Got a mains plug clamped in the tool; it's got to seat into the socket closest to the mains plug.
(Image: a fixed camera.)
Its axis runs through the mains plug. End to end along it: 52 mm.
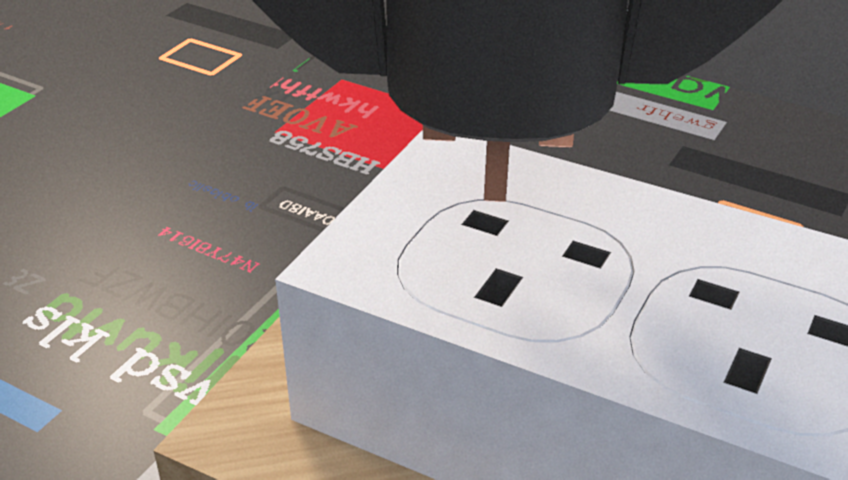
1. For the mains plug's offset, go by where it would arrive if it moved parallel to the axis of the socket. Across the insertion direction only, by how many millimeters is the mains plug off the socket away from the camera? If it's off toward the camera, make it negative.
+2 mm

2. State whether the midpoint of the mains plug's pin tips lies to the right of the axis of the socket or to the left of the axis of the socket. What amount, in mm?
5 mm left

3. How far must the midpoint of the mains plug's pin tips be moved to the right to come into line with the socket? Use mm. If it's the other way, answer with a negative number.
5

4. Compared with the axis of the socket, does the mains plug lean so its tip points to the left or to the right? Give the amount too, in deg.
1 degree left

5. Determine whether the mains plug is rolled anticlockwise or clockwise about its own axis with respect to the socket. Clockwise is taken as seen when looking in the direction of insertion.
anticlockwise

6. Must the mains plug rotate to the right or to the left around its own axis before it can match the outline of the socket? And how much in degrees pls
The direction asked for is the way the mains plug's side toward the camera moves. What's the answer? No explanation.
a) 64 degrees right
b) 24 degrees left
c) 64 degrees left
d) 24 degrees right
b
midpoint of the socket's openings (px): (515, 264)
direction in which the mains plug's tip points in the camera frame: [-0.01, 0.79, 0.61]
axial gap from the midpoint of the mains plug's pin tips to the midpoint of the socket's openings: 21 mm
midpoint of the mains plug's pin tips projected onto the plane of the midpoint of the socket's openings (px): (492, 257)
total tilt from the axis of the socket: 1 degree
